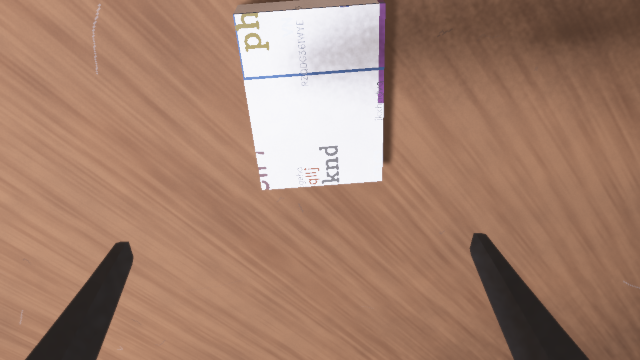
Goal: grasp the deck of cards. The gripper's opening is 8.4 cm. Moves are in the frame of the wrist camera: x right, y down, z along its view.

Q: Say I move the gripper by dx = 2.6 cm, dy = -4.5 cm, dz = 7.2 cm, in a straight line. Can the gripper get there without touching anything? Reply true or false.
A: true

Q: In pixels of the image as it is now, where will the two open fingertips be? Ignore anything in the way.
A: [270, 109] and [474, 107]
